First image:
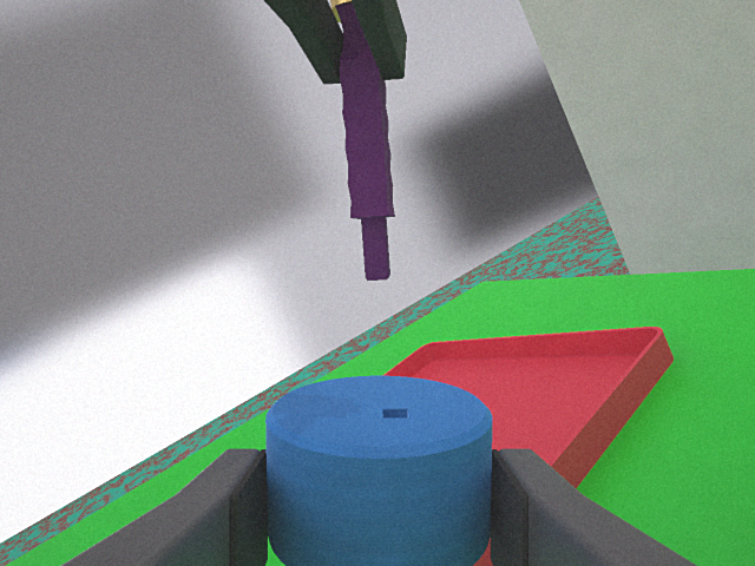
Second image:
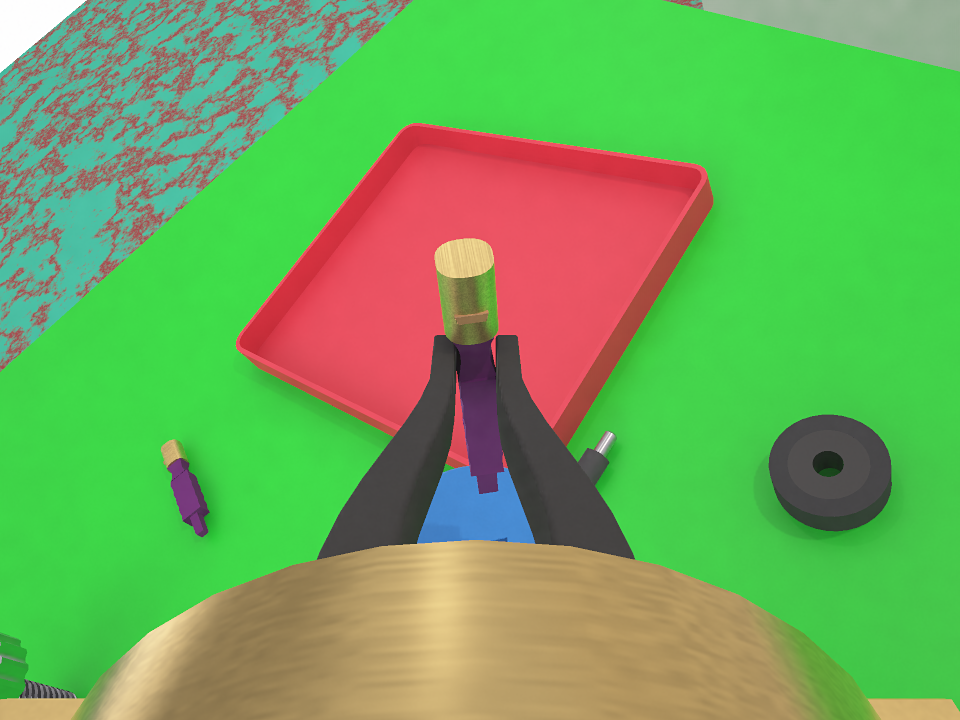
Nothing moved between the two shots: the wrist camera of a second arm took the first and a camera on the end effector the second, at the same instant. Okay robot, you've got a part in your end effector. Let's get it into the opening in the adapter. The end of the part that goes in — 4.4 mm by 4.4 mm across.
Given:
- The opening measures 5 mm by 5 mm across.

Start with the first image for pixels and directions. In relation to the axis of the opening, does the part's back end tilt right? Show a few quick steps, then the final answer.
Tip at (378, 279)
30 mm back along its center line: (366, 120)
If it were straight, that would be at (378, 119)
The difference has a component of 11.5 px left
At about 5.35 px/mm, that's 11.5 / 5.35 = 2.1 mm
Its back end leans asin(2.1 / 30) = 4° that way, so its tip points right
Final answer: no
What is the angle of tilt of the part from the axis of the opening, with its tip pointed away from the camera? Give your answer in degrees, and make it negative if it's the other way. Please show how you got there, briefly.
If it were straight, the part would be seen about 85° from end-on
It's seen about 85° from end-on
Its back end leans 85 - 85 = 0°
Final answer: 0
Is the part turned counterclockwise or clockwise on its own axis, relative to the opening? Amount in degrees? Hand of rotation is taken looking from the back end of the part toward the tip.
7° clockwise
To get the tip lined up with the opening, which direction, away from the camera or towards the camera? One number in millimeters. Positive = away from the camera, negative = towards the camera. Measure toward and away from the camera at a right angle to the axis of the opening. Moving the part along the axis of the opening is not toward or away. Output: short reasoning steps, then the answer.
The first image: tip at (378, 279), opening at (395, 413)
The second image: tip at (487, 486), opening at (499, 547)
Let g be the gap along the axis, d the offset away from the first image's camera, and s the offset to the right in the first image
s ≈ -3.4 mm
In the first image it looks 24.8 mm out along the axis: 0.94 g + 0.33 d + 0.01 s = 24.8
In the second image it looks 13.4 mm out along the axis: 0.53 g + 0.81 d + 0.24 s = 13.4
Solving: g = 26.3 mm, d = 0.3 mm
Final answer: -0.3
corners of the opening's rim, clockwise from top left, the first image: (383, 408), (407, 408), (409, 417), (383, 417)
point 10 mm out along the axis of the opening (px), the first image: (395, 362)
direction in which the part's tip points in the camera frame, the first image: [0.07, 0.99, 0.08]
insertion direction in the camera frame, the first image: [0.00, 1.00, 0.09]
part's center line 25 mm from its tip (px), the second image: (480, 413)
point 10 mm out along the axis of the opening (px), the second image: (500, 524)
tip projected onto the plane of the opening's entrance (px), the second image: (486, 549)
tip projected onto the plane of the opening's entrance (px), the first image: (378, 412)
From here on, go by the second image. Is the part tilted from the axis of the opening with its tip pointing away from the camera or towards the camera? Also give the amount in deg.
1° away
